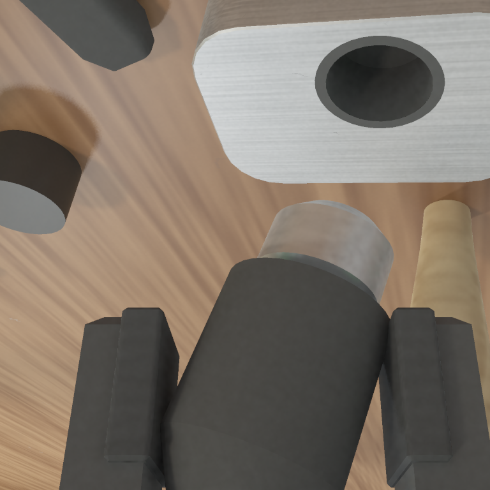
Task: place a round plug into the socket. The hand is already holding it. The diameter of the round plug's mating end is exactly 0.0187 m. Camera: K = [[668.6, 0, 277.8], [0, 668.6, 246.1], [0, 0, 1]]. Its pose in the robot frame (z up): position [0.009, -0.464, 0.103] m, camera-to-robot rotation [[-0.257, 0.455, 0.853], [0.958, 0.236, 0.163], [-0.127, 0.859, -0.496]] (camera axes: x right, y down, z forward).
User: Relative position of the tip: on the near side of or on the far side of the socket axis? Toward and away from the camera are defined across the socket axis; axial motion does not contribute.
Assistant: near side
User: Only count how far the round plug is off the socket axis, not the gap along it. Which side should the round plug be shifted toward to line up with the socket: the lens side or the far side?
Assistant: the far side
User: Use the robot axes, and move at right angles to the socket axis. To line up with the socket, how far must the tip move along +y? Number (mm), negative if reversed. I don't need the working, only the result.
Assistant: 5.6
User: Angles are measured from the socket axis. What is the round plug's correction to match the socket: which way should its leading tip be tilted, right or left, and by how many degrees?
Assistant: Left, 13 degrees
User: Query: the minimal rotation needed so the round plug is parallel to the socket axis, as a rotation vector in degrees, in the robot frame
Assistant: [-12, -3, 0]
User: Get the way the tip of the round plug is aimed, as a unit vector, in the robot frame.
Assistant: [-0.06, 0.21, -0.97]
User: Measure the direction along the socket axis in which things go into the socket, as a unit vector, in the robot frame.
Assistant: [0.00, 0.00, -1.00]
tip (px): (338, 227)
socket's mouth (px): (378, 85)
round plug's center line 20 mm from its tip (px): (293, 344)
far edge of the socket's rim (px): (374, 121)
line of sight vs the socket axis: 46°
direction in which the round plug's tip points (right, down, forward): [0.35, -0.81, 0.47]
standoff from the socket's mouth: 33.0 mm
